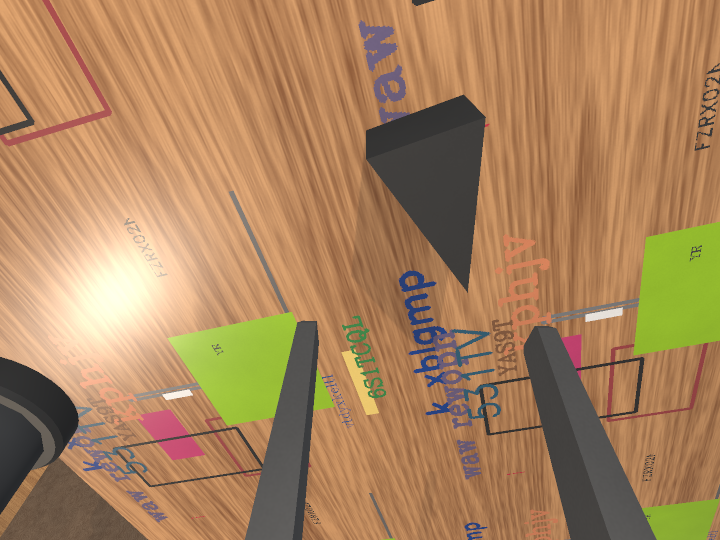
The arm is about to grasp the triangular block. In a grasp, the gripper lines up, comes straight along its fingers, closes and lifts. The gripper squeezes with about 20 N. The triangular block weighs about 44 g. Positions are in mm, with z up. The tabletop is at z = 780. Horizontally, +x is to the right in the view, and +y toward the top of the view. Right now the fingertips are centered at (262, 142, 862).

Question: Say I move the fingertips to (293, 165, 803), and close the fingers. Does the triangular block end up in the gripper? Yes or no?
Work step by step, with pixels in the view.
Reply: Open fingertips: (409, 183) and (573, 187)
Their height above the table: 23 mm
Way in: a finger hits the triangular block at (410, 217).
Answer: No

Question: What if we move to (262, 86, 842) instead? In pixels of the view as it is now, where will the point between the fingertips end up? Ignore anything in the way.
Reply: (406, 403)
